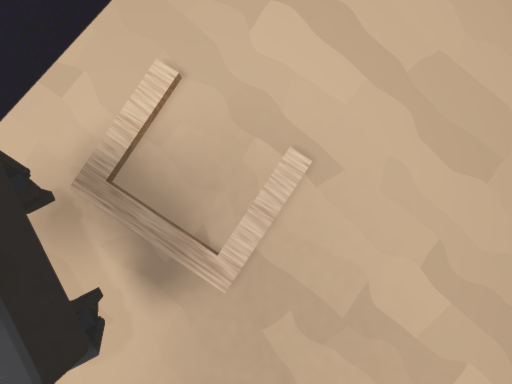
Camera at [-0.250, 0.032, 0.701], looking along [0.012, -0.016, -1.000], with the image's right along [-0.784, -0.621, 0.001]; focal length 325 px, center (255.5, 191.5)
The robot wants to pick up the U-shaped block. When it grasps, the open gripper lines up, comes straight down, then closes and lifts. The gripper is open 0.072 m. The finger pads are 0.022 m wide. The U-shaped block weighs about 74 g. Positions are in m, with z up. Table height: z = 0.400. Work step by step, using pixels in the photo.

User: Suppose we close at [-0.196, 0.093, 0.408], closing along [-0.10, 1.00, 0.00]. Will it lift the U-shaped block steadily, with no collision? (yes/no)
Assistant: Open fingertips: [144, 248] and [188, 180]
Their height above the table: 0.008 m
Way in: clear.
The fingers overlap it by 0.005 m from their tips.
Width at the pads: 0.023 m
Once gripped, the pads press on it head-on.
Weight: about 74 g
Center of mass: [181, 191], 0.042 m horizontally from the middle of where it's gripped
The pads can hold that.
Answer: yes
